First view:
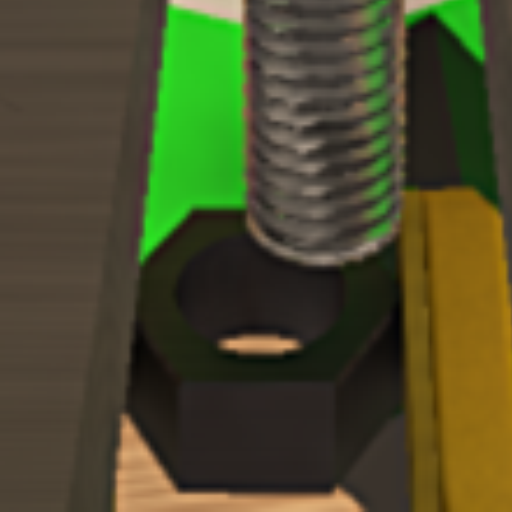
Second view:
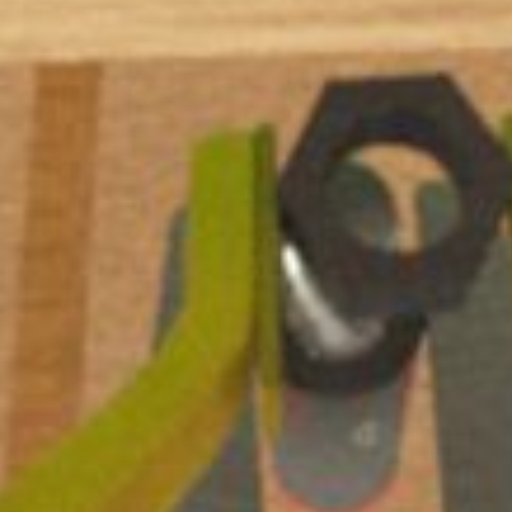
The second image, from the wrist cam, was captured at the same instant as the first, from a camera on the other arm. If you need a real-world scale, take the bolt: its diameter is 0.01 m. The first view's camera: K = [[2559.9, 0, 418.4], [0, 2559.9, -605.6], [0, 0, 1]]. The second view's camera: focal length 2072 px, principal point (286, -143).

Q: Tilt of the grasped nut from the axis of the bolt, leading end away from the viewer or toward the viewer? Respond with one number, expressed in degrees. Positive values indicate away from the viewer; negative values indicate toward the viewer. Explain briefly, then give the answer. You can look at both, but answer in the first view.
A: Leading end at (261, 290)
10 mm back along its center line: (258, 415)
If it were straight, that would be at (262, 418)
The difference has a component of 3.0 px away from the viewer
At about 11.4 px/mm, that's 3.0 / 11.4 = 0.3 mm
Its rear end leans asin(0.3 / 10) = 2° that way, so its leading end points toward the viewer
So: -2
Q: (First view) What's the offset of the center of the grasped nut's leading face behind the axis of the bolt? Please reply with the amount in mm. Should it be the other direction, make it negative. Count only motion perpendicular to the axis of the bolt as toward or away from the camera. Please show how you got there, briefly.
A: The first view: leading end at (261, 290), bolt at (323, 215)
The second view: leading end at (391, 212), bolt at (339, 214)
Let g be the gap along the axis, d the offset away from the first view's camera, and s the offset to the right in the first view
s ≈ -3.9 mm
In the first view it looks 4.4 mm out along the axis: 0.78 g - 0.62 d - 0.01 s = 4.4
In the second view it looks 0.3 mm out along the axis: 0.26 g + 0.96 d - 0.09 s = 0.3
Solving: g = 4.6 mm, d = -1.3 mm
So: -1.3
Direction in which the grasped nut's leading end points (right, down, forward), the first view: [0.05, -0.93, -0.37]
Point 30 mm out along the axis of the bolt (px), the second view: (342, 94)
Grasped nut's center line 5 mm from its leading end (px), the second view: (394, 193)
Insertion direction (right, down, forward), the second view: [0.02, 0.42, 0.91]
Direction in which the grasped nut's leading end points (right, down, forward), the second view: [-0.01, 0.44, 0.90]
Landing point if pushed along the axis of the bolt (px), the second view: (389, 227)
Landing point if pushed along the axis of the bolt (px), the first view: (260, 230)
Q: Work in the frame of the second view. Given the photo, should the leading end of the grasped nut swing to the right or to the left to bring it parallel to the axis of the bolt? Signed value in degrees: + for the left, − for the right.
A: -2
